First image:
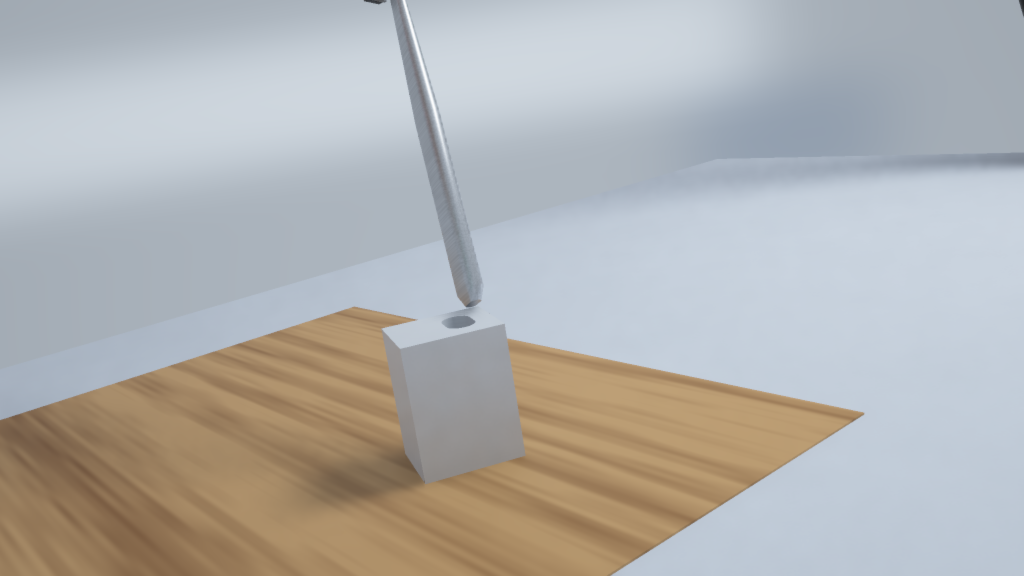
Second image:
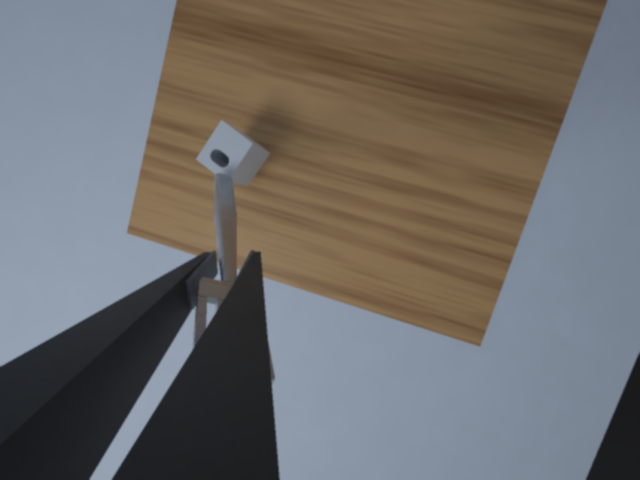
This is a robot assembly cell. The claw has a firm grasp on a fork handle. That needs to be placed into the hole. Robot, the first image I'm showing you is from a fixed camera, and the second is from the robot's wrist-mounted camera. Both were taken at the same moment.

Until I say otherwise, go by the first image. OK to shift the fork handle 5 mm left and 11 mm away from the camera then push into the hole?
No. That move goes the wrong way. Swing the fork handle's back end 4° right and 30° towards the camera, pivoting on its leading end. Turn it 15° clockwise, as seen from its back end. Shift the fork handle 5 mm left and 11 mm towards the camera. Then guide it straight in.
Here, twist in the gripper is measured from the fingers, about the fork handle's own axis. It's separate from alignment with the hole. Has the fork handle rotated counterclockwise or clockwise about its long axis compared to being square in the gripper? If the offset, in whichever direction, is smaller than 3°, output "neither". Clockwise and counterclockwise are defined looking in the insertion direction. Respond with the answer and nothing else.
Clockwise
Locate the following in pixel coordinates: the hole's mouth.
[458, 322]
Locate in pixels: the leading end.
[473, 303]
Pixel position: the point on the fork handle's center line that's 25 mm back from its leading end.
[454, 225]
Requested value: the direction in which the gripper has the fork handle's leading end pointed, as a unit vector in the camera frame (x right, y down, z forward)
[0.24, 0.93, -0.28]
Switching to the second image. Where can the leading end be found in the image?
[223, 176]
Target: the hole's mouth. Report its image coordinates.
[219, 158]
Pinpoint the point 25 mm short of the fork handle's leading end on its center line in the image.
[224, 189]
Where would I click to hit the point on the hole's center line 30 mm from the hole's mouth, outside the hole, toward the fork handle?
[196, 150]
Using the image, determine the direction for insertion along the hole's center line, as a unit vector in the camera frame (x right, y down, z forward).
[0.13, -0.10, 0.99]
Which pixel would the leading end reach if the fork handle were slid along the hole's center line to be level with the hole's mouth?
[224, 177]
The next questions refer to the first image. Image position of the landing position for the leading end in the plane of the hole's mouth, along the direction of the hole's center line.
[474, 309]
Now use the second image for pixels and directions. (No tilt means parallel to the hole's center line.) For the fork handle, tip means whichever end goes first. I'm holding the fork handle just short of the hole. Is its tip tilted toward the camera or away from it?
Away from the camera.
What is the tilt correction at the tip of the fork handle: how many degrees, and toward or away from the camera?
28° toward the camera
